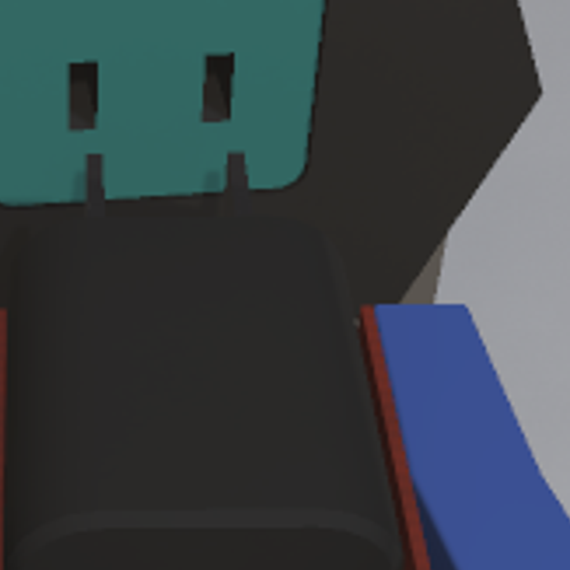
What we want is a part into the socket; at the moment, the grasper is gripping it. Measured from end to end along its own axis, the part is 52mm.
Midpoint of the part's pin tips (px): [163, 179]
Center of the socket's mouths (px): [150, 92]
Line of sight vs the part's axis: 35 degrees
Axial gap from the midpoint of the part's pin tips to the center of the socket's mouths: 0.87 cm
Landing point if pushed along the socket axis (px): [150, 123]

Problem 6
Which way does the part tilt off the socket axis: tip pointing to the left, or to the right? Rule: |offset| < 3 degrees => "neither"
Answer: Right

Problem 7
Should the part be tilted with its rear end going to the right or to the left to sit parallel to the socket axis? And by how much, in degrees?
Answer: Right, 5 degrees

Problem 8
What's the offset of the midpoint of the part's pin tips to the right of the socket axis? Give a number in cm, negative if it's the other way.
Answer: -0.07

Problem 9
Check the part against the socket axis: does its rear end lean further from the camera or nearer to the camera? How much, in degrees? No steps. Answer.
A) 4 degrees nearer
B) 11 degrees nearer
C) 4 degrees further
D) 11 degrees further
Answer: A

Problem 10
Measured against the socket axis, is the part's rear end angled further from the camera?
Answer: No

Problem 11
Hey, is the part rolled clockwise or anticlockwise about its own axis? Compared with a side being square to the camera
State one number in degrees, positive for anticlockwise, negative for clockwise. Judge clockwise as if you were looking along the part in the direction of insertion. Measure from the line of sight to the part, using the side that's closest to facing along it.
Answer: -7

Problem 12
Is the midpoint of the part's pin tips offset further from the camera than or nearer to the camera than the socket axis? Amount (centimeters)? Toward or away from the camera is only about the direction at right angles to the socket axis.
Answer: Further, 0.34 cm

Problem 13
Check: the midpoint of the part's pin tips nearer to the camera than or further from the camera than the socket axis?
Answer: Further
